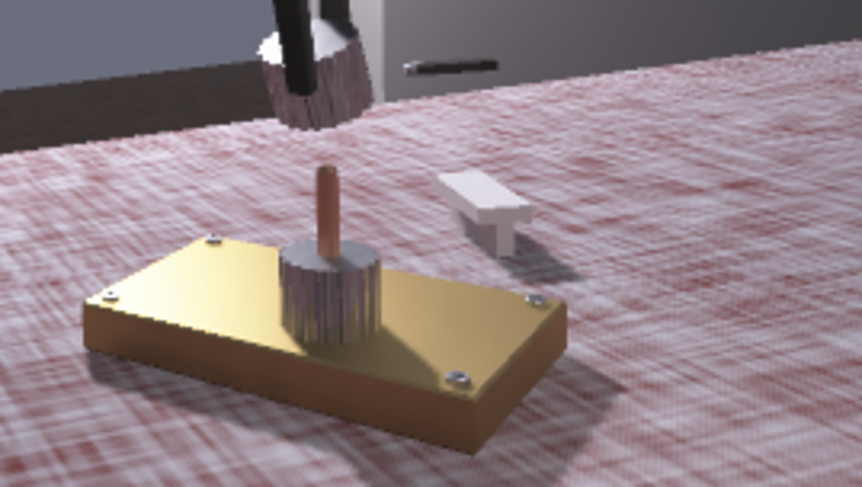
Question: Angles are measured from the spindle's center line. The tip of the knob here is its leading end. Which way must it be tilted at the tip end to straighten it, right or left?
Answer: left

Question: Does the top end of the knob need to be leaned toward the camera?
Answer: No

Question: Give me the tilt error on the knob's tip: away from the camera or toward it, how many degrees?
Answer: Away from the camera, 15°
